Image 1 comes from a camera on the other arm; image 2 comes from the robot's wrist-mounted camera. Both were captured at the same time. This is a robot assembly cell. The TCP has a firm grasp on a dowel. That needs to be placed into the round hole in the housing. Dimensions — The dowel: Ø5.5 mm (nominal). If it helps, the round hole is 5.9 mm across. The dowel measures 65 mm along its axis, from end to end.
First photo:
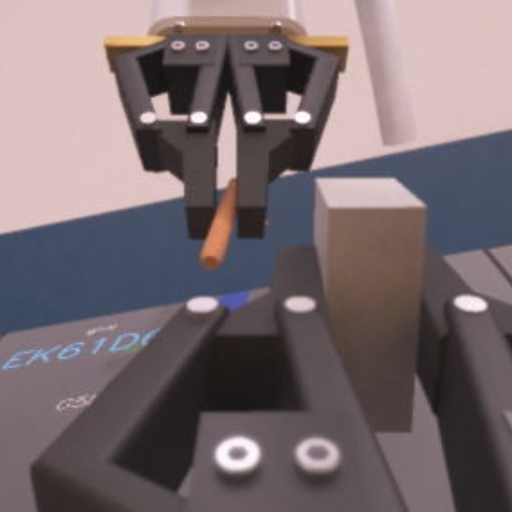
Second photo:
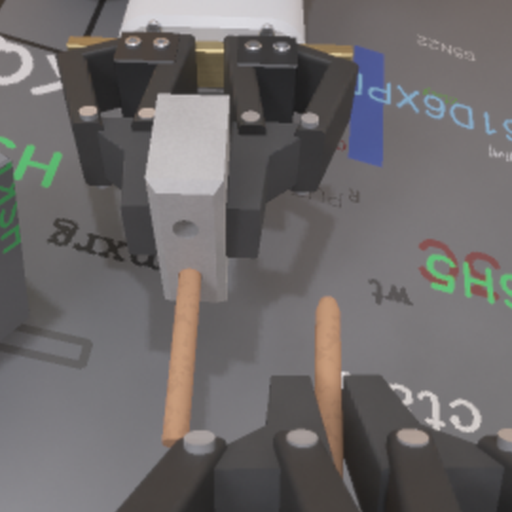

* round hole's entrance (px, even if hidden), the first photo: (353, 235)
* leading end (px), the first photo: (209, 263)
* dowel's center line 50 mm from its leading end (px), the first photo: (231, 198)
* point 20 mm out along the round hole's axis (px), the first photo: (342, 213)
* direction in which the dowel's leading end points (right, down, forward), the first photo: [-0.05, 0.35, -0.93]
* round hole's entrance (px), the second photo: (185, 229)
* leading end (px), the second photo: (327, 302)
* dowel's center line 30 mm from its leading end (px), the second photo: (328, 415)
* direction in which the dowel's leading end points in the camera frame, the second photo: [0.07, -0.81, 0.59]
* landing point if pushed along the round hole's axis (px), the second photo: (325, 262)
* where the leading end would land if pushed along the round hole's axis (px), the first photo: (204, 279)
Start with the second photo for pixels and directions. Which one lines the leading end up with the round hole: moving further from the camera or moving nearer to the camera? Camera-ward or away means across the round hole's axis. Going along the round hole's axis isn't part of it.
nearer
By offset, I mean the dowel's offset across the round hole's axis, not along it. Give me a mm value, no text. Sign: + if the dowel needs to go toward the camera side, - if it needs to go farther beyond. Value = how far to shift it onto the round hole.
10.5
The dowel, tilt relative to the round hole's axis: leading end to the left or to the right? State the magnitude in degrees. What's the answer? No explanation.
right, 3°
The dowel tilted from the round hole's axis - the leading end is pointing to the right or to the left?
right
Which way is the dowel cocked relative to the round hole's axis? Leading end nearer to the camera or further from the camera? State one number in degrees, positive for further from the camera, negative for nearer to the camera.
6
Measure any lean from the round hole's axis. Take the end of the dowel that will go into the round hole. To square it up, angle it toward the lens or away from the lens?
Toward the lens
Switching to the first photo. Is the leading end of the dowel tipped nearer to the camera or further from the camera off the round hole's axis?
further
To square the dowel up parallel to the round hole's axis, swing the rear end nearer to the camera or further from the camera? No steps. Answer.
further
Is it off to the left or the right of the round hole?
left
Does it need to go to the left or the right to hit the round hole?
right
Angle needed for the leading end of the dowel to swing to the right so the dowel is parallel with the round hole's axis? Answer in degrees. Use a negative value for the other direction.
3
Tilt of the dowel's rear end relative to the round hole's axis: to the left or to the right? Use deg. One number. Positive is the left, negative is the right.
-3
